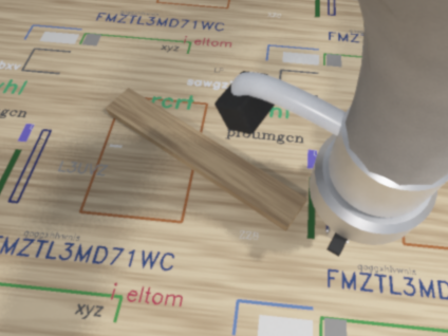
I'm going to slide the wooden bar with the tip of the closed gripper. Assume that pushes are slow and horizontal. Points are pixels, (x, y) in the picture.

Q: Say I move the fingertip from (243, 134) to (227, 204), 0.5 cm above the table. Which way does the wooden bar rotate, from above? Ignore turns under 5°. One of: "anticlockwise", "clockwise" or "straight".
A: clockwise
